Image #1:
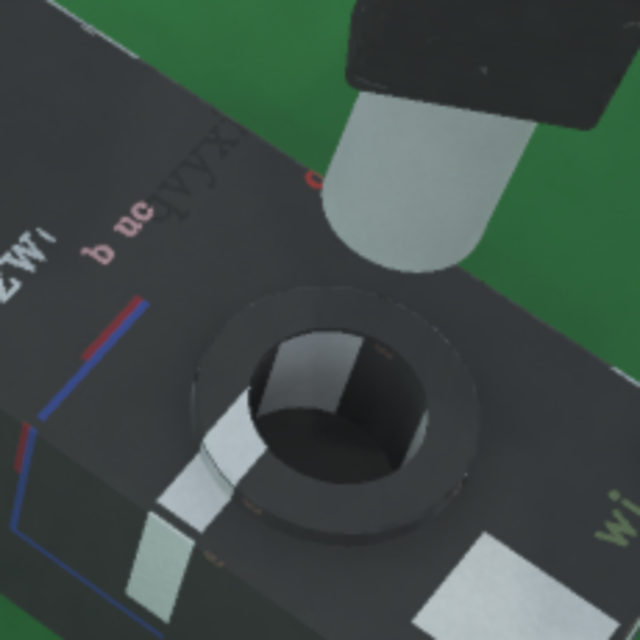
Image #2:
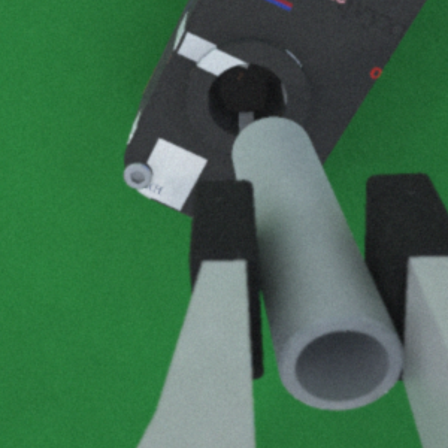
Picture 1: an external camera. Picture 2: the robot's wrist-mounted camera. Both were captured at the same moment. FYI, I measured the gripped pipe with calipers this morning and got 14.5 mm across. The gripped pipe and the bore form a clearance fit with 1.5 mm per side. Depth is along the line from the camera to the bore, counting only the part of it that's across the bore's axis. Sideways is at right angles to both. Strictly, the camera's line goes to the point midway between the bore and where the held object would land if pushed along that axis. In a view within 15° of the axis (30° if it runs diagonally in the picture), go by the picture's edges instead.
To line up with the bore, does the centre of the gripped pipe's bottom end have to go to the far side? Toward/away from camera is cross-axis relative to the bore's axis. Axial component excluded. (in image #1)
no
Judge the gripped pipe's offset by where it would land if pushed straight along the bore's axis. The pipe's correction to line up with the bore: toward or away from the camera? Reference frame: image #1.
Toward
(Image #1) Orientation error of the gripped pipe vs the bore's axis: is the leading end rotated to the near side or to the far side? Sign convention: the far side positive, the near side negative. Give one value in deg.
-6
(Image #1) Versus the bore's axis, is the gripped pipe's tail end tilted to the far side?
yes
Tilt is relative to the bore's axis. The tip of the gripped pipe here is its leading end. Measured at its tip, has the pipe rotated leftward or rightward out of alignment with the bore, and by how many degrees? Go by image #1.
Leftward, 2°
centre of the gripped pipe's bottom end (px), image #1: (402, 206)
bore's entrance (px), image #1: (338, 404)
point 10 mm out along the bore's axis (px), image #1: (358, 351)
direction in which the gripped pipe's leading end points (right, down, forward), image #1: [-0.09, 0.53, 0.84]
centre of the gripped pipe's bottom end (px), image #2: (271, 153)
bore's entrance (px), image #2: (246, 101)
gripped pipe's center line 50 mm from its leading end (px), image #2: (333, 341)
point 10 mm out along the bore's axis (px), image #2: (248, 117)
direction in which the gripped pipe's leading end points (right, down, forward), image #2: [0.04, -0.42, 0.91]
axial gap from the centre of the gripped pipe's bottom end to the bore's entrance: 29 mm
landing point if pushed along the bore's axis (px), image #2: (263, 99)
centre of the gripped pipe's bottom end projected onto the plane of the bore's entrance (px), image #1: (339, 372)
